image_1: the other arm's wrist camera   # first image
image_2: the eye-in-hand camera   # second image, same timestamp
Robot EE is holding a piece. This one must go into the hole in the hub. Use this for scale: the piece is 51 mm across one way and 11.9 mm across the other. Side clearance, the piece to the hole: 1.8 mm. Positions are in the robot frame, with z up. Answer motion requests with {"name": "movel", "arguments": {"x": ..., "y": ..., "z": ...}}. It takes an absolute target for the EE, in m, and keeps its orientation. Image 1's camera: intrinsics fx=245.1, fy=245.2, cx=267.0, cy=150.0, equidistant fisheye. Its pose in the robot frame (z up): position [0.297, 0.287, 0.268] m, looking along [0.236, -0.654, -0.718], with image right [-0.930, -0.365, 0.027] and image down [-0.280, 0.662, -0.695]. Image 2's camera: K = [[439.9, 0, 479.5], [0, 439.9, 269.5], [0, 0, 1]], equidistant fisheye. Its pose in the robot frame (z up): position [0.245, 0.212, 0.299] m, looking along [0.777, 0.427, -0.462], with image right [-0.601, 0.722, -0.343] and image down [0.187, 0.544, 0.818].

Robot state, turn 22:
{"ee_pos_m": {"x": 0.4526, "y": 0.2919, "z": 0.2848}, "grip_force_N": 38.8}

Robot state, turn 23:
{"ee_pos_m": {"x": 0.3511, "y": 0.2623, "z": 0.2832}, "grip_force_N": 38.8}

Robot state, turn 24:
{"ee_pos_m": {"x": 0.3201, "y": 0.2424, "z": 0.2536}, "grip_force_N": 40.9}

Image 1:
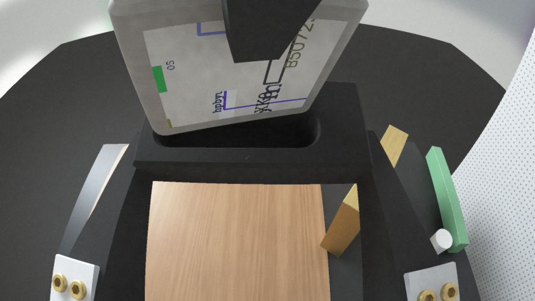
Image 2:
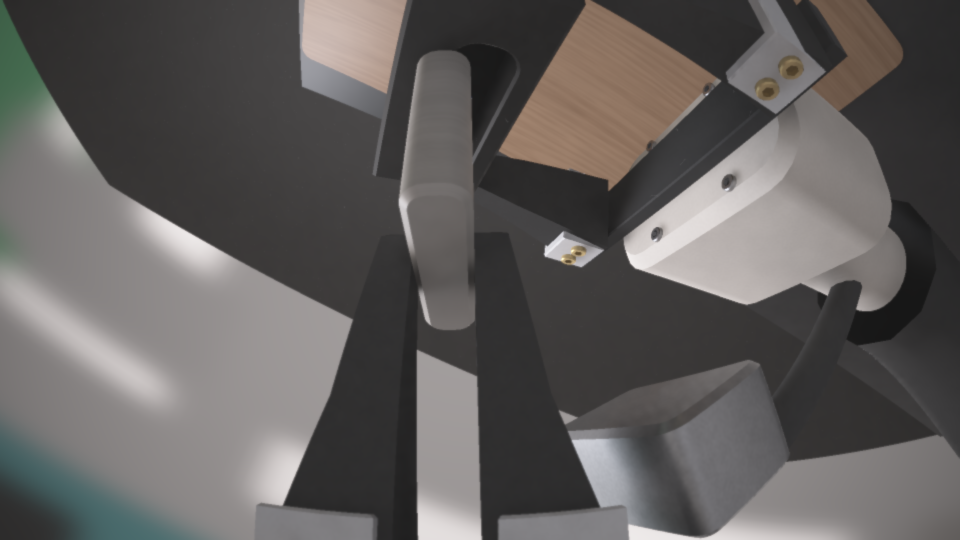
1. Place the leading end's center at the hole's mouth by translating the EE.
{"name": "movel", "arguments": {"x": 0.3200, "y": 0.2436, "z": 0.2479}}
